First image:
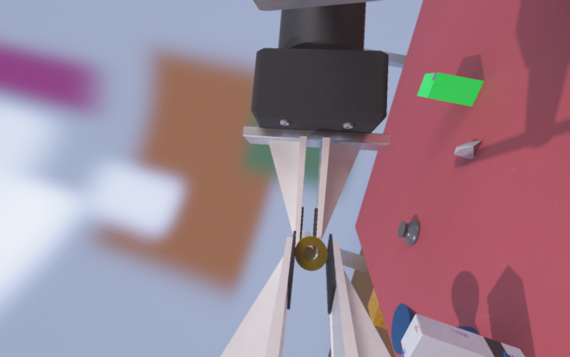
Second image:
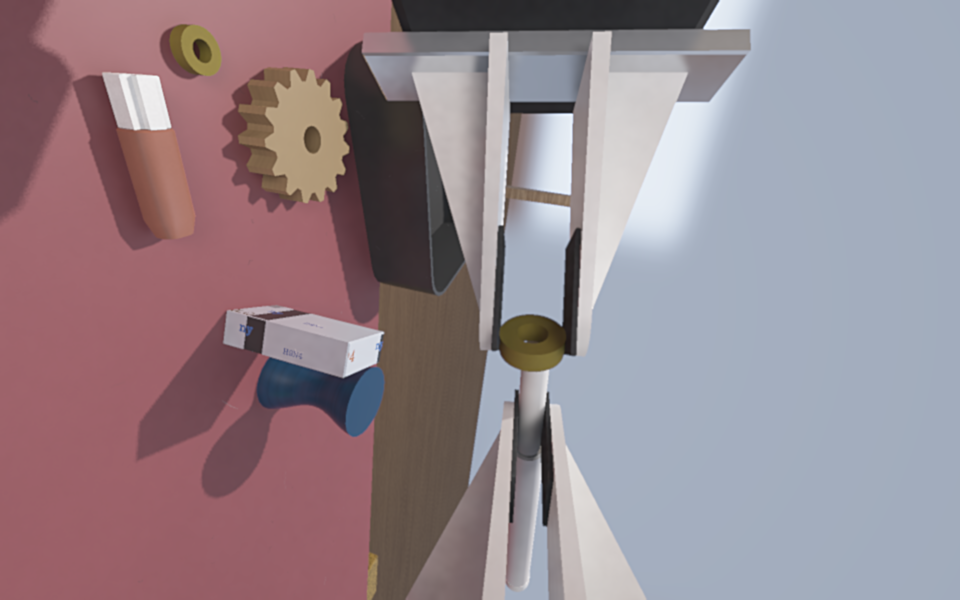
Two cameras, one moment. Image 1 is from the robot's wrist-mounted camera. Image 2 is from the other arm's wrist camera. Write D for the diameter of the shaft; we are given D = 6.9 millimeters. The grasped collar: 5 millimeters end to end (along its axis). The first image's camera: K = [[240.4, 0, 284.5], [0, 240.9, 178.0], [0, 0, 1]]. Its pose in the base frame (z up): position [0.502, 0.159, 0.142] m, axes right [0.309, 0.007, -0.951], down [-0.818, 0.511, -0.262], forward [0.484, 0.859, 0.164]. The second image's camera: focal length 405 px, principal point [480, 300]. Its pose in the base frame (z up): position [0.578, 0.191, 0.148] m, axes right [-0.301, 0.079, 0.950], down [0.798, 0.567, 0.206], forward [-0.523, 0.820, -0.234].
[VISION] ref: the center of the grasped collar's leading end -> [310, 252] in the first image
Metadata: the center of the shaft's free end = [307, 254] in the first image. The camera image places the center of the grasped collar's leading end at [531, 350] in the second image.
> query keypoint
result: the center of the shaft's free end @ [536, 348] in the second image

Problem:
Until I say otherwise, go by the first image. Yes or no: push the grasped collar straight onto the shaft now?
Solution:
No. Move the grasped collar 1.4 mm left and 1.0 mm down in the image. Then slide it straight on.
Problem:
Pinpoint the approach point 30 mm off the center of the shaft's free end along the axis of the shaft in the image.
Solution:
[309, 267]
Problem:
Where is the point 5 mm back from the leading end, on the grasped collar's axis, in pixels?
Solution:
[311, 253]
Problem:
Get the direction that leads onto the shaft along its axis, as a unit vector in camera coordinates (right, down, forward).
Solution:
[0.07, 0.15, 0.99]
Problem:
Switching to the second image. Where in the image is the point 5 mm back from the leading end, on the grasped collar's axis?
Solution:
[532, 334]
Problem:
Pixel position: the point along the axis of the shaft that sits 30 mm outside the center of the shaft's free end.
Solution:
[546, 232]
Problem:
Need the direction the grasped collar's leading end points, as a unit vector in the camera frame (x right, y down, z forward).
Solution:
[0.01, 0.84, 0.55]
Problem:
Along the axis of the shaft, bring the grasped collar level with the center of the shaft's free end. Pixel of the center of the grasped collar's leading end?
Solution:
[531, 351]
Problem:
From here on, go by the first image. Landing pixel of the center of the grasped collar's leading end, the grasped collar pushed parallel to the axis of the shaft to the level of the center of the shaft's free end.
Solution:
[310, 251]
